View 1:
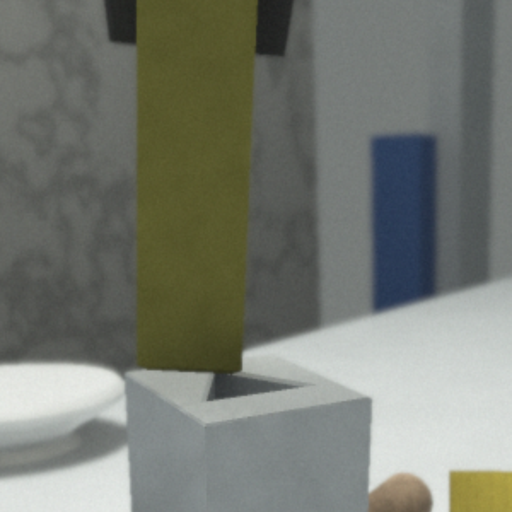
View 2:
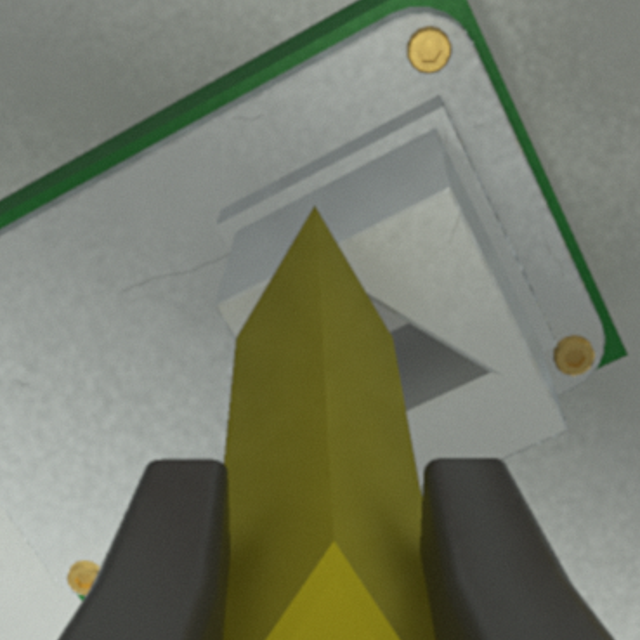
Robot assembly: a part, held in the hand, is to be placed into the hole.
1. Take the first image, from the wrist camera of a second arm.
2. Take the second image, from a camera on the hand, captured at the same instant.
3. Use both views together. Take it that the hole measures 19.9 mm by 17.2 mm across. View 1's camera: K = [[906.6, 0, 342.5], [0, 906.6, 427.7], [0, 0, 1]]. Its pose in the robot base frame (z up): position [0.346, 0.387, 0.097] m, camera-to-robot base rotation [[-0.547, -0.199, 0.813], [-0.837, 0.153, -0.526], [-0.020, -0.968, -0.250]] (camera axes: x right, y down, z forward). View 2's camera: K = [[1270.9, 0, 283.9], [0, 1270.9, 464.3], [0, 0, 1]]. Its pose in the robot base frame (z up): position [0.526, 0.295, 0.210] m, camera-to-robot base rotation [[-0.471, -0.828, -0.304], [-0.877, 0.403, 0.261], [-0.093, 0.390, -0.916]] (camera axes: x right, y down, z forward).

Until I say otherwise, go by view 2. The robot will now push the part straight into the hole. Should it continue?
Not yet. Swing the part's back end 3° left, pivoting on its leading end. Turn it 28° counterclockwise, as seen from its back end. Shift the part 9.5 mm right and 10.1 mm away from the camera. Then guide it straight in.
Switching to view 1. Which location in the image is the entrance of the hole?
(244, 383)
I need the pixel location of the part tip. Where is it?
(191, 365)
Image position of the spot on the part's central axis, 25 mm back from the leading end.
(194, 225)
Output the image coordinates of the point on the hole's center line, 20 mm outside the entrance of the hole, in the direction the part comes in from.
(243, 266)
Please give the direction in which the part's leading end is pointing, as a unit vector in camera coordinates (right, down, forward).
[-0.08, 0.94, 0.33]
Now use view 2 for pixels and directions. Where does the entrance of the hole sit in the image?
(394, 370)
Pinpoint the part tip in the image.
(314, 291)
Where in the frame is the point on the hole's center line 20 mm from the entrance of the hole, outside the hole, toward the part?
(399, 445)
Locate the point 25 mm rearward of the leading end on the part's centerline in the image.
(318, 381)
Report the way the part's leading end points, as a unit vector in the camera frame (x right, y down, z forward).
[0.00, -0.47, 0.88]
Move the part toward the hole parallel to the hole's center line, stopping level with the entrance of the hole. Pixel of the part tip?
(314, 290)
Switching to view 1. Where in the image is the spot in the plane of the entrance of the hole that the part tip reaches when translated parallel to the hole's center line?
(191, 368)
